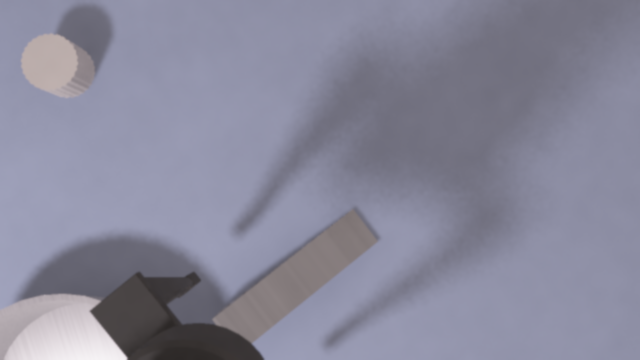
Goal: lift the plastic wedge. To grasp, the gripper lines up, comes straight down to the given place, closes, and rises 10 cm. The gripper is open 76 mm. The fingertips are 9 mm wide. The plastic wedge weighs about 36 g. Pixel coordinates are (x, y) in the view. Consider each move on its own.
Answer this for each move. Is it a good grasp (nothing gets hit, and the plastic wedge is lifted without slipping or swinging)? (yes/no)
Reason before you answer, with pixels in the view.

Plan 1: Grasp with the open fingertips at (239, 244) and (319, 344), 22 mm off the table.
Way in: clear.
Between the pads: nothing. They close 4 mm short of it.
Answer: no

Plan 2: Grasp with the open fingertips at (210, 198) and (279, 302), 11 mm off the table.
Way in: a finger hits the plastic wedge at (276, 318).
Answer: no
